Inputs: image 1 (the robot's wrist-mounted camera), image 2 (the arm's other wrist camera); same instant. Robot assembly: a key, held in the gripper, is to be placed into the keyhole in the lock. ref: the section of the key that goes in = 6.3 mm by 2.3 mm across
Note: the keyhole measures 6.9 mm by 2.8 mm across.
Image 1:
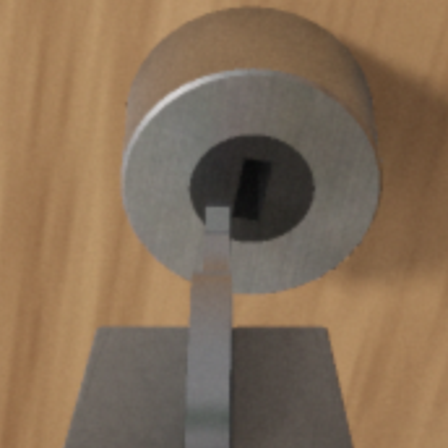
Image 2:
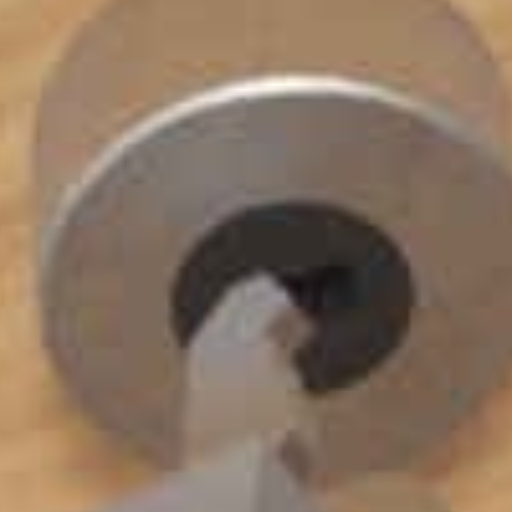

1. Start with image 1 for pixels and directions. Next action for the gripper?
Swing the key's back end 5.5° toward the camera, pivoting on its tip. Twist it 10.7° clockwise, as seen from its back end. Shift the key 3 mm right. Then guide it straight in.

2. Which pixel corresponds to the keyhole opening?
(251, 189)

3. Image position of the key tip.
(218, 208)

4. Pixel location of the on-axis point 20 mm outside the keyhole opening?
(255, 309)

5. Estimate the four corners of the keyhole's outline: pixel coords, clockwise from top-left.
(244, 157), (272, 161), (259, 220), (231, 216)

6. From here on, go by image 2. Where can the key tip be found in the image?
(259, 296)

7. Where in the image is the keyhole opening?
(292, 302)

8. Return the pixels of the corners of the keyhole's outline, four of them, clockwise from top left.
(218, 304), (346, 258), (366, 301), (239, 345)

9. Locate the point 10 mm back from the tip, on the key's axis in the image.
(254, 428)

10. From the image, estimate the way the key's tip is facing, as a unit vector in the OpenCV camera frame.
[0.00, -0.69, 0.72]

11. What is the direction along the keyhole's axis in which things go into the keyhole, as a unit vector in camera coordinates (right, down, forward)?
[-0.09, -0.66, 0.74]

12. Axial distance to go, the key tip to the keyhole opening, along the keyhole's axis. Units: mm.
3 mm

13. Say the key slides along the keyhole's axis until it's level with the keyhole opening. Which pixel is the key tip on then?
(255, 259)

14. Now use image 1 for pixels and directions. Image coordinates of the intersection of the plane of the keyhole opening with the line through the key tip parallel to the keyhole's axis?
(218, 191)

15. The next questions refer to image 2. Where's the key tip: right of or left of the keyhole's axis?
Left
